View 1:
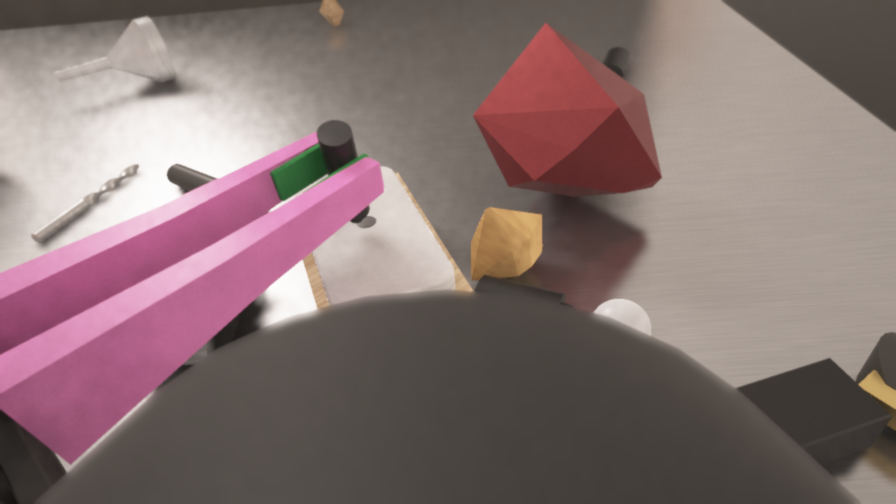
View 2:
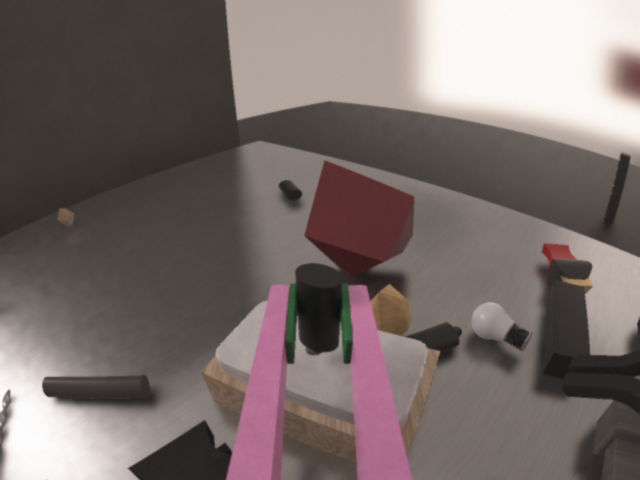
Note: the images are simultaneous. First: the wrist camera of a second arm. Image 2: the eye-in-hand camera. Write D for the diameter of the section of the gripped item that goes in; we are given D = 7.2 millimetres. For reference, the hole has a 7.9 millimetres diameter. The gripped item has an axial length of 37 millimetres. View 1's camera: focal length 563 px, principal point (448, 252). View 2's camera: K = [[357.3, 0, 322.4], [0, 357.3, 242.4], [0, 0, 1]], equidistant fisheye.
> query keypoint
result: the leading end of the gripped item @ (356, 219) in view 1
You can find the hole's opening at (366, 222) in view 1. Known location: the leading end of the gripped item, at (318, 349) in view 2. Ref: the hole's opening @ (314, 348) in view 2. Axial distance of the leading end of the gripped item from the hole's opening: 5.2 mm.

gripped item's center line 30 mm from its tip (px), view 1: (339, 151)
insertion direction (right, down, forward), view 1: [0.08, 0.77, 0.64]
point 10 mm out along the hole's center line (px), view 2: (313, 331)
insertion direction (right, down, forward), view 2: [0.05, 0.86, 0.51]
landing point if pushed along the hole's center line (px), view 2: (319, 357)
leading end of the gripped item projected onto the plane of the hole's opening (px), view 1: (359, 230)
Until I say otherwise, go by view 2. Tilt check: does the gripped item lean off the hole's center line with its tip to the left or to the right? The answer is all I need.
left
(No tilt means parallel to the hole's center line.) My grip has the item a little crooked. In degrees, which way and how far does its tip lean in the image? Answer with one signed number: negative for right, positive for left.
3°
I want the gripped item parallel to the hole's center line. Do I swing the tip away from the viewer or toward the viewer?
toward
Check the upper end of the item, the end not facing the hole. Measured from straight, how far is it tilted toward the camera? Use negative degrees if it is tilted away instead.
4°
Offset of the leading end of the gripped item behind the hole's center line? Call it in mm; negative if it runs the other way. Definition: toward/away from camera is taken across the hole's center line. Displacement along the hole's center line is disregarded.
-5
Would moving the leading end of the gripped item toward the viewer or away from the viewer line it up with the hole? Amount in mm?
away, 5 mm
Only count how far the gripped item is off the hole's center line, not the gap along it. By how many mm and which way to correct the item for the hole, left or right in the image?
2 mm left
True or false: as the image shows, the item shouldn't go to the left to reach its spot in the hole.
False
